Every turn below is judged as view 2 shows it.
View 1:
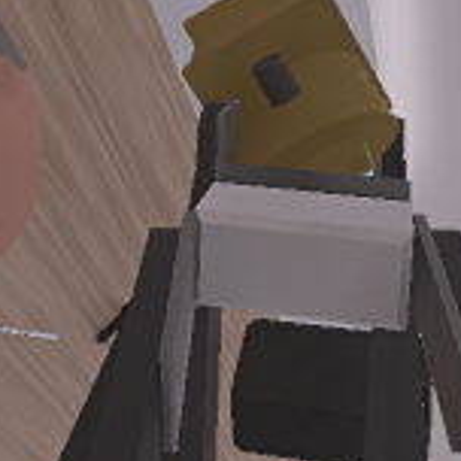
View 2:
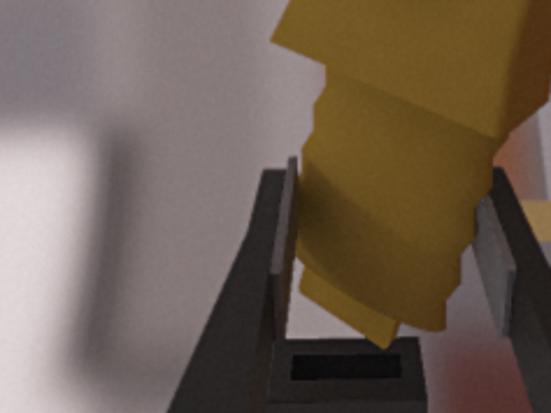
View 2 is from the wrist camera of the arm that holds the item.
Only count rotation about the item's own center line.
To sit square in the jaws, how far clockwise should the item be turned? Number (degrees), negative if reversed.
-31

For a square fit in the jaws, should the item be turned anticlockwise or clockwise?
Anticlockwise
